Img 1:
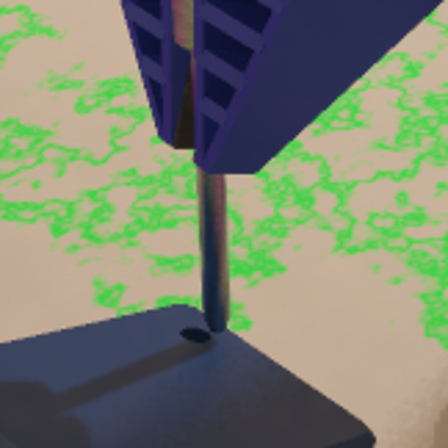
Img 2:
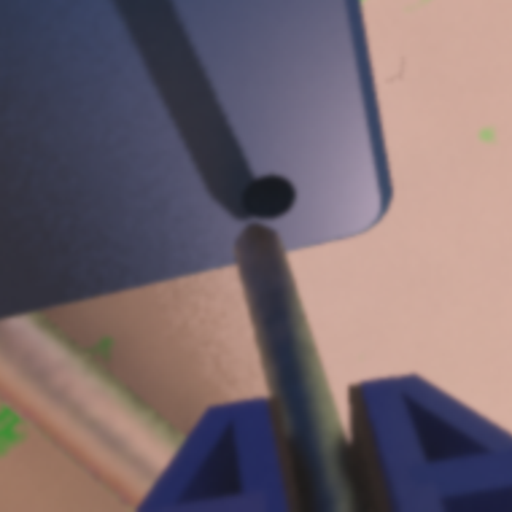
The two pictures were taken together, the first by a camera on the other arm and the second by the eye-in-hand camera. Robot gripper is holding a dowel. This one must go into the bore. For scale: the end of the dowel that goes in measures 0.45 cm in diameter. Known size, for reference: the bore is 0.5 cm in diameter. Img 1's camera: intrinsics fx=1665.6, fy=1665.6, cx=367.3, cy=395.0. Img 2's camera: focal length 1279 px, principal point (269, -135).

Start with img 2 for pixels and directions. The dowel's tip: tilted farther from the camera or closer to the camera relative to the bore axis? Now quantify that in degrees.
Farther, 11°

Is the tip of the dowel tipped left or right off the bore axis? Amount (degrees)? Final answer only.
Left, 3°

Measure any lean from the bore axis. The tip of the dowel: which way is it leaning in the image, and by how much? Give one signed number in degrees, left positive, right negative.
3°

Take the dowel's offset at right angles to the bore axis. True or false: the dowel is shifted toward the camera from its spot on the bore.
False

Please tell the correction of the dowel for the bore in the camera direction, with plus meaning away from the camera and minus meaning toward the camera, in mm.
-3 mm

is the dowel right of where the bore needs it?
no

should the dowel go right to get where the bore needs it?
yes

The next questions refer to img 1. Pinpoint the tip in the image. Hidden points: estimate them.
(217, 329)

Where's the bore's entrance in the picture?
(195, 335)

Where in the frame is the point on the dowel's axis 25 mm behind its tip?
(211, 188)

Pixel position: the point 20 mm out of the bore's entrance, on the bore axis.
(214, 220)

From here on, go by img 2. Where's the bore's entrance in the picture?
(269, 197)

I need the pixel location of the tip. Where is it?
(254, 234)

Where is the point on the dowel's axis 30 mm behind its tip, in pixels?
(312, 435)

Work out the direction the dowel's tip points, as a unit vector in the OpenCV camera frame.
[-0.14, -0.18, 0.97]

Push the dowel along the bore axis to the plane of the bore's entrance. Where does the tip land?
(252, 224)

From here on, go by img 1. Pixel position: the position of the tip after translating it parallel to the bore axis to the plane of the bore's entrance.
(216, 337)

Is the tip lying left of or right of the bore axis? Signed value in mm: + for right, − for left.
3

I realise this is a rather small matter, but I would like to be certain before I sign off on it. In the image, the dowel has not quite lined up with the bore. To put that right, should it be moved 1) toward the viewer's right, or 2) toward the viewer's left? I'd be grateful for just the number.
2
